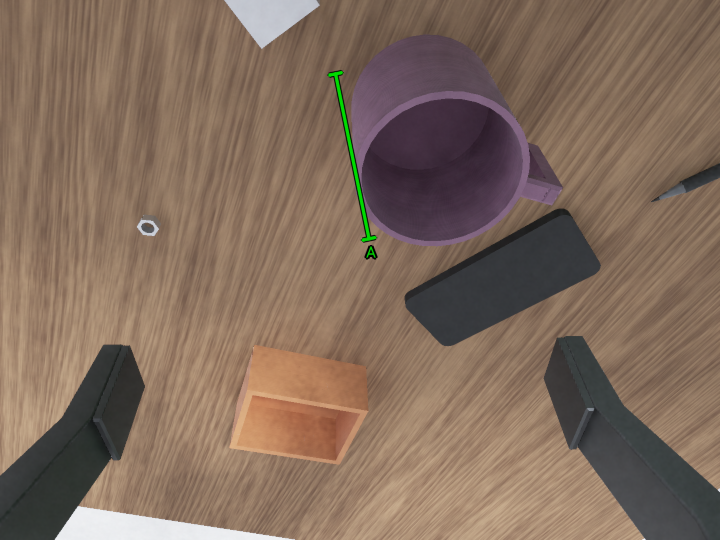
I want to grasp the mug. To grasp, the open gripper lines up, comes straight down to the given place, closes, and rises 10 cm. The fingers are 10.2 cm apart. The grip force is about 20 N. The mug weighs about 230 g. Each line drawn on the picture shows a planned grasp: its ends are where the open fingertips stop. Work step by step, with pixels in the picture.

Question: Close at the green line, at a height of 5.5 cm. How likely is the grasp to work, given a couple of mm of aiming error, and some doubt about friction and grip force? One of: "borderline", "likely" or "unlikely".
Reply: Open fingertips: (335, 73) and (369, 238)
Way in: clear.
The fingers overlap it by 2.8 cm from their tips.
They meet a corner or a slope.
That's too steep for friction to hold.
Answer: unlikely
